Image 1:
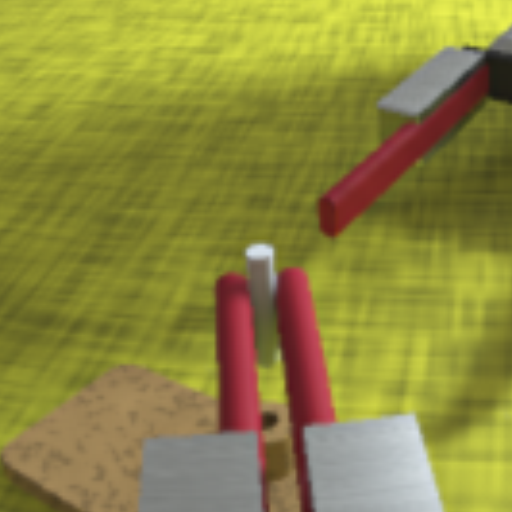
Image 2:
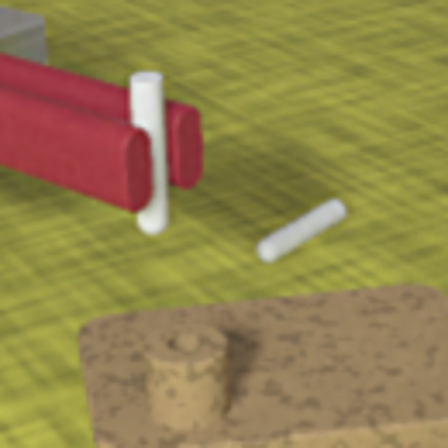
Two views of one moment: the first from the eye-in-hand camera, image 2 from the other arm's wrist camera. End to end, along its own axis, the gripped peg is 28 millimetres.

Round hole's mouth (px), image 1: [264, 420]
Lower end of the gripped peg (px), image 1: [267, 365]
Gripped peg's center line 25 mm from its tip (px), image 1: [260, 265]
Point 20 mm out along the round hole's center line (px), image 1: [260, 352]
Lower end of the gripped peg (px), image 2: [154, 233]
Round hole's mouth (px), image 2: [184, 343]
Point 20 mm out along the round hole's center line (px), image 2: [179, 239]
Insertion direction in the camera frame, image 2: [0.08, 0.93, 0.36]
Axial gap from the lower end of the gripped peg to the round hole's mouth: 20.2 mm
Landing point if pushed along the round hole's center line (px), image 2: [160, 336]
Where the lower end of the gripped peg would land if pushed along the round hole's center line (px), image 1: [271, 434]
